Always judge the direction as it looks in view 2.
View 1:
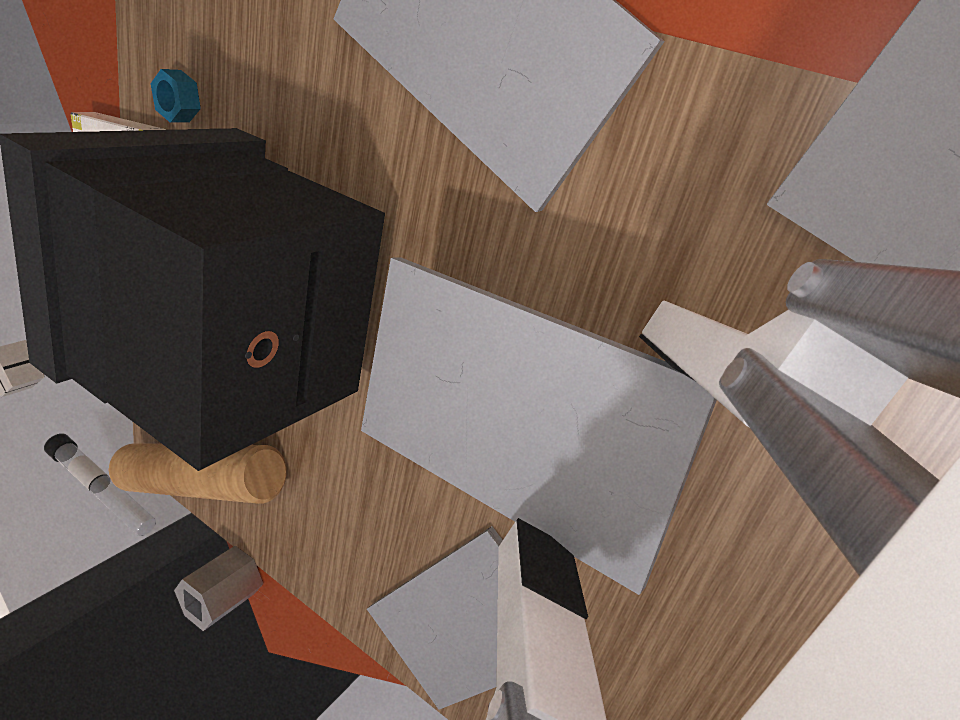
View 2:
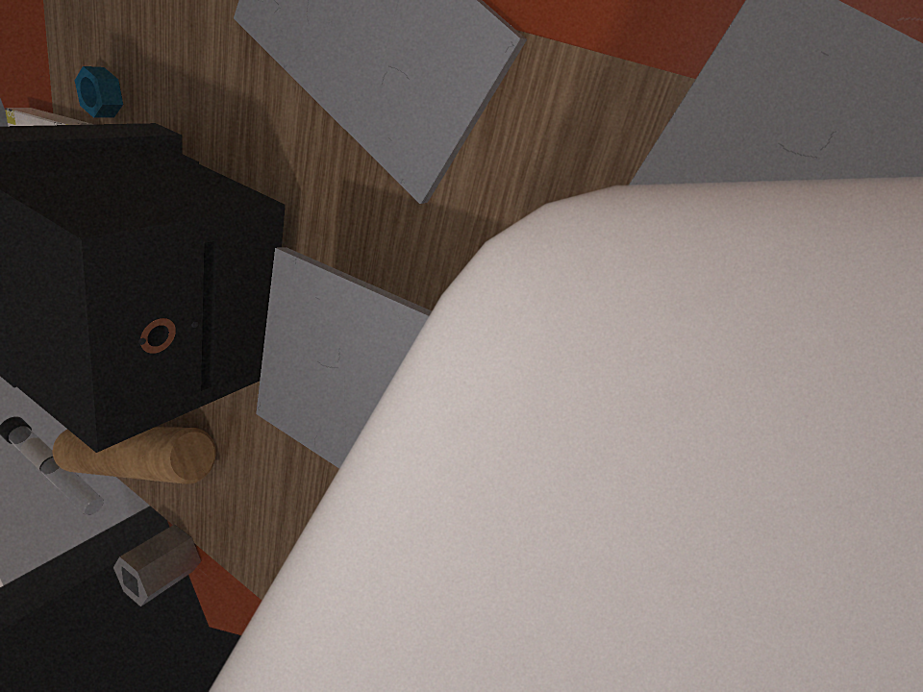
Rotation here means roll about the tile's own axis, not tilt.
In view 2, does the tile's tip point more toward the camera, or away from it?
away
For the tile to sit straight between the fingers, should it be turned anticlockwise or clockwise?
clockwise
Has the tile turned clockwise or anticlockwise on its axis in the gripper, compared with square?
anticlockwise
